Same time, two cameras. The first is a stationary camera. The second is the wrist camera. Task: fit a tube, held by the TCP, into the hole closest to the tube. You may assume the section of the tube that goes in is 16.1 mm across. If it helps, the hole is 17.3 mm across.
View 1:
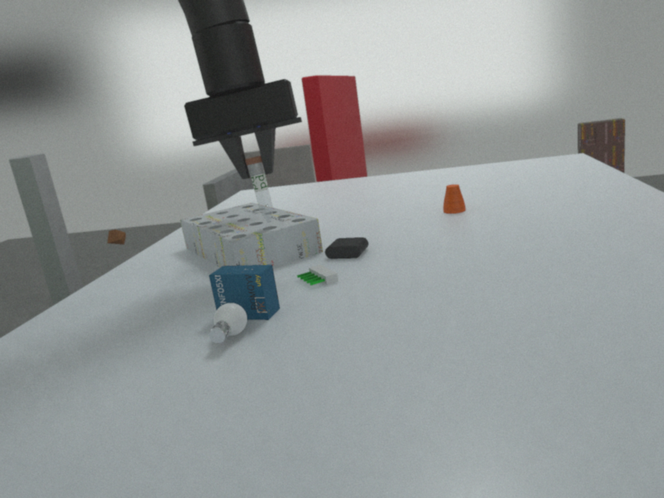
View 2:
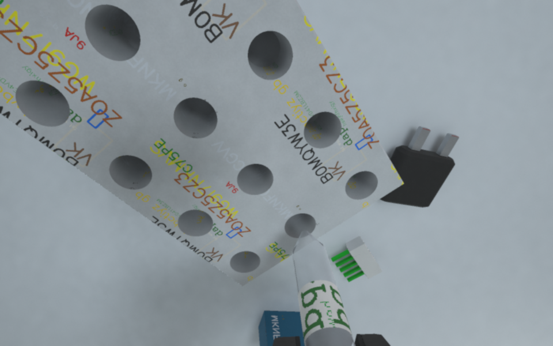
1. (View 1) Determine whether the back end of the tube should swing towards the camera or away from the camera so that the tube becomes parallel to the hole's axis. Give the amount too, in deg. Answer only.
4.4° towards
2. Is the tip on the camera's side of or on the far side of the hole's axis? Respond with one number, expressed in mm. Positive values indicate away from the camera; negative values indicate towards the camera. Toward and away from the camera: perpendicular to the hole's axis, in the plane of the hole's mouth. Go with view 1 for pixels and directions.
0.7
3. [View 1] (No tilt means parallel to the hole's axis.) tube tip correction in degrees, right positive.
-3.9
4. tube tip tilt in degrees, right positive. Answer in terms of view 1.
3.9
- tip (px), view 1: (269, 221)
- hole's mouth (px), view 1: (269, 228)
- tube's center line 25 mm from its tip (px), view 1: (264, 201)
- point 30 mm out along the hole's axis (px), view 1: (265, 203)
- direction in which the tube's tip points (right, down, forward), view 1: [0.21, 0.95, 0.22]
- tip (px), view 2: (304, 233)
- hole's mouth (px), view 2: (300, 226)
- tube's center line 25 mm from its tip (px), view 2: (312, 270)
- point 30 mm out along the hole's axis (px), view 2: (314, 270)
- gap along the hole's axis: 7.1 mm
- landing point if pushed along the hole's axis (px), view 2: (301, 224)
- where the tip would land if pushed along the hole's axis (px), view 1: (270, 227)
